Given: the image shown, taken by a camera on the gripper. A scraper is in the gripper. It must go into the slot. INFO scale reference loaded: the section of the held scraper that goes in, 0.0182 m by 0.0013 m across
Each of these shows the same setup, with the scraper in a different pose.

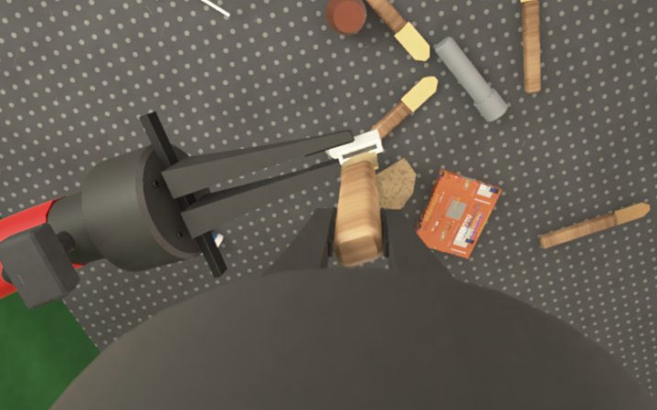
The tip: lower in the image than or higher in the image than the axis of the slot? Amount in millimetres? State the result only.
0.2 mm lower
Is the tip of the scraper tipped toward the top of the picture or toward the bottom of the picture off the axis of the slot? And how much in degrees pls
0°
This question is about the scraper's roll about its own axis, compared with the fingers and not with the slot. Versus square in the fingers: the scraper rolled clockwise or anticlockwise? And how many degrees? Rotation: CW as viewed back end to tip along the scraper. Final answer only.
19° anticlockwise
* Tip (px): [359, 154]

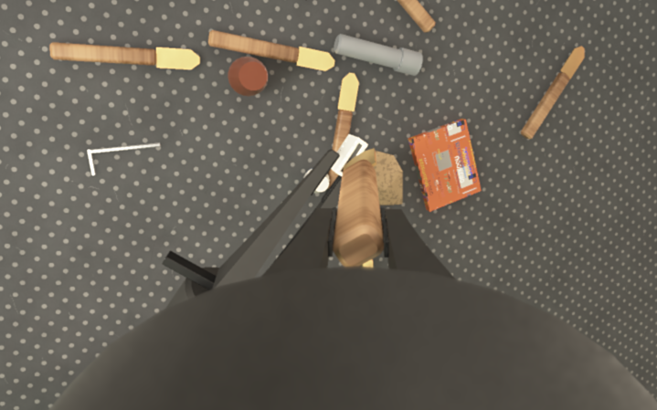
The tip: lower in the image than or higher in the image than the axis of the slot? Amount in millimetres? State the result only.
4.7 mm higher
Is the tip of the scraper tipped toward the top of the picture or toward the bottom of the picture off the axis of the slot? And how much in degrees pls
7° up
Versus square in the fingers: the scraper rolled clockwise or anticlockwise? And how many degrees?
32° anticlockwise
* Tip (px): [359, 154]

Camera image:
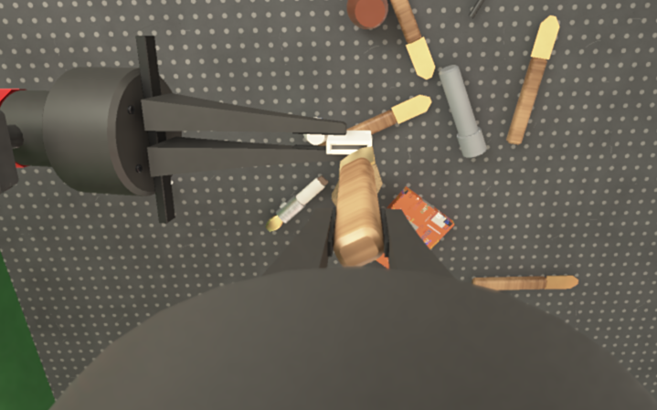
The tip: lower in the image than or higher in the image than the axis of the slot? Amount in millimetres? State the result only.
1.5 mm lower
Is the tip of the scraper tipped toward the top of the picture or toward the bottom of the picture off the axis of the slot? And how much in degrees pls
1° up
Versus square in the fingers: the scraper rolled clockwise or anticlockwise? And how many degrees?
27° anticlockwise
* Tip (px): [356, 151]
